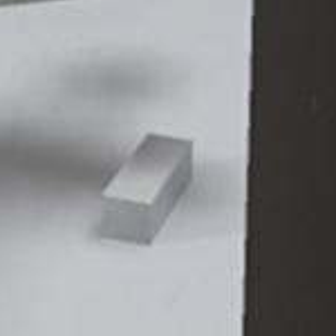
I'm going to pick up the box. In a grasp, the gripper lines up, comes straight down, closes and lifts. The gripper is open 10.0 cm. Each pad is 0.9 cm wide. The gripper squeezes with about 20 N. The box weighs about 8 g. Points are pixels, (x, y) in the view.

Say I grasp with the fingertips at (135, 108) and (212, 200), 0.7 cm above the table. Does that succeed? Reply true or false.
false
